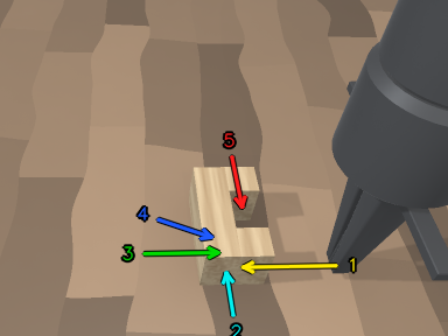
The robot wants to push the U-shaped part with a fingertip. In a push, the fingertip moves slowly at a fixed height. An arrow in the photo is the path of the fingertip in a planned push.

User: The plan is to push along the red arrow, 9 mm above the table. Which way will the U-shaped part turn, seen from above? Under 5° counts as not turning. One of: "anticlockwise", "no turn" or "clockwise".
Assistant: clockwise
